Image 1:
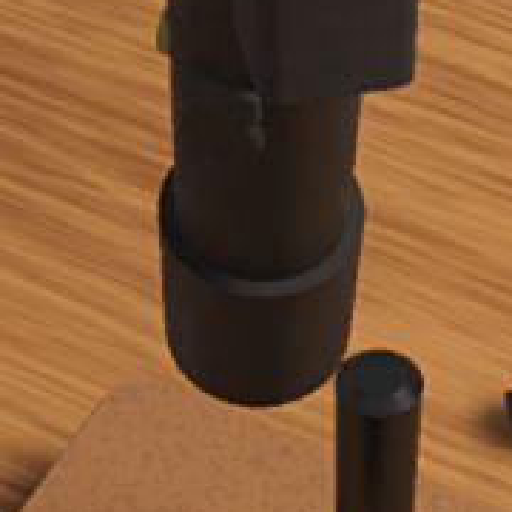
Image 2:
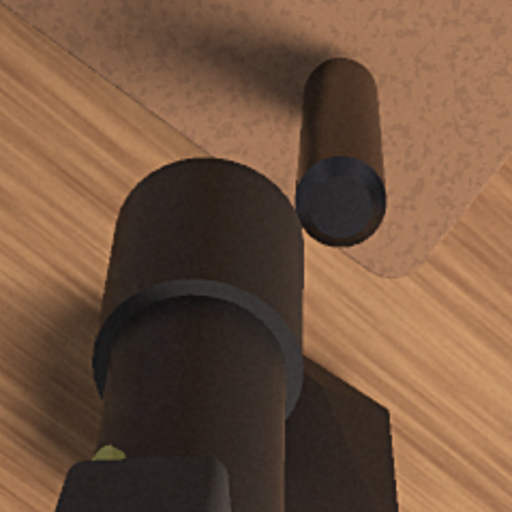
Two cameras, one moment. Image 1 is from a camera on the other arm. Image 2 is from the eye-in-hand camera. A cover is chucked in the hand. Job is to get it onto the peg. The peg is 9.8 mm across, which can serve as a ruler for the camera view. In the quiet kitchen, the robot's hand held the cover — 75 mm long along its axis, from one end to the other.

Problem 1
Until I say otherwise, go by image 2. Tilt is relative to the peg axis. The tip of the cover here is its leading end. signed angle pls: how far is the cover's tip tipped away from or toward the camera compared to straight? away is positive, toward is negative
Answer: -11.5°
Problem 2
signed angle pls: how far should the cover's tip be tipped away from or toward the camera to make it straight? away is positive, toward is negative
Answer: +11.5°
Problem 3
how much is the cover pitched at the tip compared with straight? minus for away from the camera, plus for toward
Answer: +11.5°
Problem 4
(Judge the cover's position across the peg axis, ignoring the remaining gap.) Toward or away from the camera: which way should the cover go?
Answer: Toward the camera
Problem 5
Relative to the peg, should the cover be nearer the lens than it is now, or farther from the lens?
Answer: Nearer
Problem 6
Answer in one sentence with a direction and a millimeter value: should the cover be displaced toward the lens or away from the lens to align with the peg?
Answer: It should be displaced 2 mm toward the lens.
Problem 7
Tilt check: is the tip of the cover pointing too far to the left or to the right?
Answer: left
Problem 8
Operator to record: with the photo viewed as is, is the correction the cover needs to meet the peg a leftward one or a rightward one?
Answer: Rightward
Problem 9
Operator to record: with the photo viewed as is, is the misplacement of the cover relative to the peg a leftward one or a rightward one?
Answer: Leftward
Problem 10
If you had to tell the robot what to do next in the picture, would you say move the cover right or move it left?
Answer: I'd say move it right.
